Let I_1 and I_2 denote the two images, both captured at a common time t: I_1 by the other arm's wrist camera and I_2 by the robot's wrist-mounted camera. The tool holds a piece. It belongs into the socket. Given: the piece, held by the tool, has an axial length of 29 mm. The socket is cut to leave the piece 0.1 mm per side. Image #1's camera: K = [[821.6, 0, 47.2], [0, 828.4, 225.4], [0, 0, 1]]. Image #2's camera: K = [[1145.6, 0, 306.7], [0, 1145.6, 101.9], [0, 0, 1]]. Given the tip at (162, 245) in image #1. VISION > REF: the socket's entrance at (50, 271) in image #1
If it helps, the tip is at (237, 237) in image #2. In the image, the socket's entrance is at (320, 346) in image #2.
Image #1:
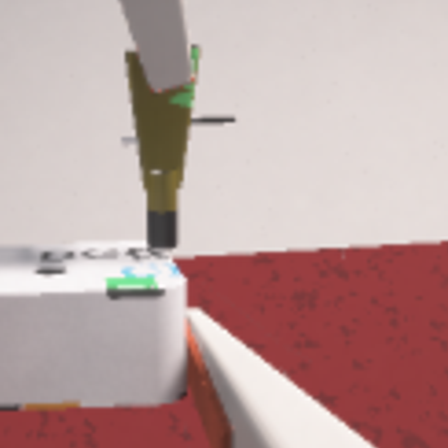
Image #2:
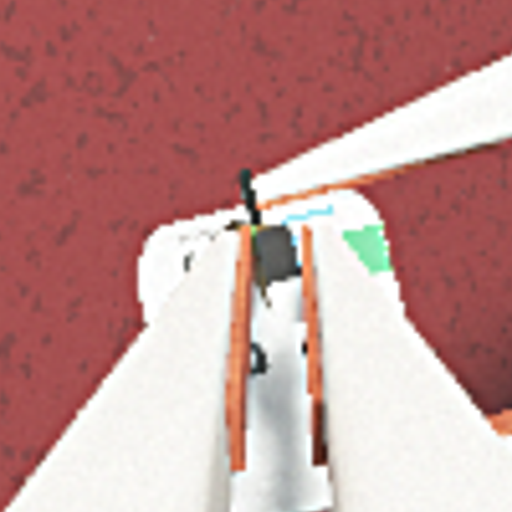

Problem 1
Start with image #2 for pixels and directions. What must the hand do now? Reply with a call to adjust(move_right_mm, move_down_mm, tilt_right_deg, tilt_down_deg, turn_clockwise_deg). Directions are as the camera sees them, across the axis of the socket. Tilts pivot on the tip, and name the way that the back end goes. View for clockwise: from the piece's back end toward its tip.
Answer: adjust(11.0, 15.0, -7, 2, 0)
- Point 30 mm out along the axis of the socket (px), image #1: (41, 57)
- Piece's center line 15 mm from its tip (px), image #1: (162, 147)
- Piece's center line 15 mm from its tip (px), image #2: (258, 254)
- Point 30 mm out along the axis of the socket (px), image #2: (350, 421)
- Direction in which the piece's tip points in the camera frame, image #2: [-0.22, -0.02, 0.98]
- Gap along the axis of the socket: 0.17 cm
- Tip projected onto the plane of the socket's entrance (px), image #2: (237, 235)
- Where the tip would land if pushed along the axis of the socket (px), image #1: (162, 256)
